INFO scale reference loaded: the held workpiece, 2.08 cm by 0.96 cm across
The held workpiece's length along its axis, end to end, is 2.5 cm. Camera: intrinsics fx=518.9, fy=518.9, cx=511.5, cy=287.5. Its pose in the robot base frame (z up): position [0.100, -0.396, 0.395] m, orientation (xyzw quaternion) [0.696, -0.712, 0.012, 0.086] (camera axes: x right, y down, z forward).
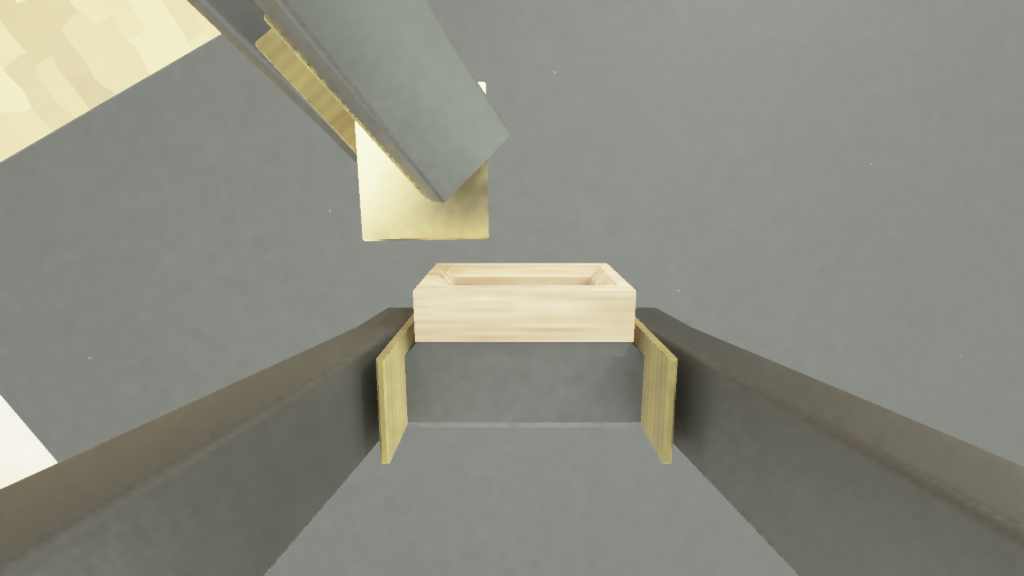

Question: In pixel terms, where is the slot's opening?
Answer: (523, 274)

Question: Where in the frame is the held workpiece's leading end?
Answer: (428, 237)

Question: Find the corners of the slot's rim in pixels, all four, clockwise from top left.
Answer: (454, 266), (590, 266), (604, 282), (443, 282)

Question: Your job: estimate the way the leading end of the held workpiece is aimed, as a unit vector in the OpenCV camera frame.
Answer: [0.01, 0.98, 0.19]

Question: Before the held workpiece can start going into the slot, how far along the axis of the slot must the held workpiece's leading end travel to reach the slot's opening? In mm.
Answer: 6.8 mm

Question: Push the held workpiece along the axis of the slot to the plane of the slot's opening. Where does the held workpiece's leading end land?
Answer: (430, 275)

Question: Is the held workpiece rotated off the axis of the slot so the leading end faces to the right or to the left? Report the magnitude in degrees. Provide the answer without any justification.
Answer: right, 1 degree

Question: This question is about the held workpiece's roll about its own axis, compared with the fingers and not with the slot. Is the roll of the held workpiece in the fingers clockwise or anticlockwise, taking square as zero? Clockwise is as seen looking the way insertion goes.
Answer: clockwise

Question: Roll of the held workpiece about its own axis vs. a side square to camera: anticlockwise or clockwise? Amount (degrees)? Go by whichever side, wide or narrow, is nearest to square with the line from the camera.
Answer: clockwise, 5 degrees

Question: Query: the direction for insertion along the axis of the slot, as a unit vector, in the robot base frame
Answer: [-0.99, 0.00, -0.11]

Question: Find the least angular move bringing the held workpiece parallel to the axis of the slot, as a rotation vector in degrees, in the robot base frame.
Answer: [0, -2, -1]

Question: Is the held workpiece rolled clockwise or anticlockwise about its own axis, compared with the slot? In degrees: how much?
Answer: anticlockwise, 4 degrees

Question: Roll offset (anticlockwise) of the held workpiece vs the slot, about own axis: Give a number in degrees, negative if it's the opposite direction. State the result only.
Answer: 4

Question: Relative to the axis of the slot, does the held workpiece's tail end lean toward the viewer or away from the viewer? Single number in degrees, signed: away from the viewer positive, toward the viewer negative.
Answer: 2

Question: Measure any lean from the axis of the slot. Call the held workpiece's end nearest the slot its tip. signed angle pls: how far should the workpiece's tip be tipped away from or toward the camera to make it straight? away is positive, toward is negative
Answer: +2°

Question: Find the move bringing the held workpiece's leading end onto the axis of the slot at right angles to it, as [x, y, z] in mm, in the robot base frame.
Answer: [-0.1, -16.5, 1.4]

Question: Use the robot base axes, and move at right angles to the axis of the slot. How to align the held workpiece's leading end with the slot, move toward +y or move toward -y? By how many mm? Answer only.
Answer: -y, 16.5 mm
